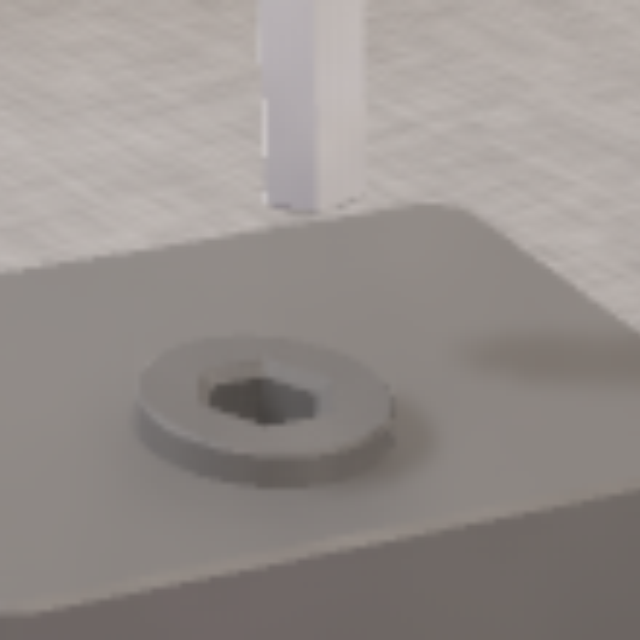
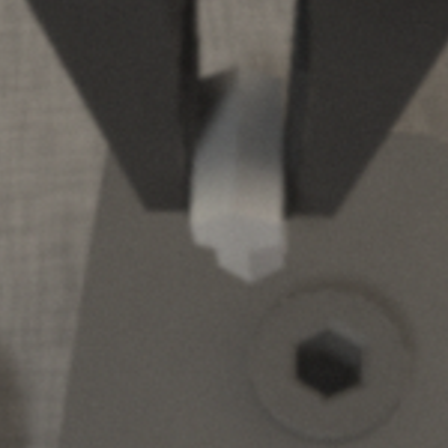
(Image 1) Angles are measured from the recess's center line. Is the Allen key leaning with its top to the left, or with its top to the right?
Top to the left
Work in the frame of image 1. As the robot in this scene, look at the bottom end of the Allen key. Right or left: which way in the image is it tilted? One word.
right
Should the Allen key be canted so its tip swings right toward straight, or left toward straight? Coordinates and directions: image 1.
Left
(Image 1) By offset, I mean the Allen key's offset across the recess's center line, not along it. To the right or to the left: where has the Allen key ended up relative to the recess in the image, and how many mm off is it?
To the right, 1.8 mm
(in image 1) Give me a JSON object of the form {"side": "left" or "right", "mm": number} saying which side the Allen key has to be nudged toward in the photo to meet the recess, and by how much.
{"side": "left", "mm": 1.8}
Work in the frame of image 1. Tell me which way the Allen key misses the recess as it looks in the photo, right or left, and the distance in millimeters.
Right, 1.8 millimeters
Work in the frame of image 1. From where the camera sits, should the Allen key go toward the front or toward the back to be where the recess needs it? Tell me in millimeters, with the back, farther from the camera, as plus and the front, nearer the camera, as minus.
-14.7 mm
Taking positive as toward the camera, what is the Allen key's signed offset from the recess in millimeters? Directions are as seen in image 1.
-14.7 mm
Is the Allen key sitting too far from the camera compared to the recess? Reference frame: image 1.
Yes
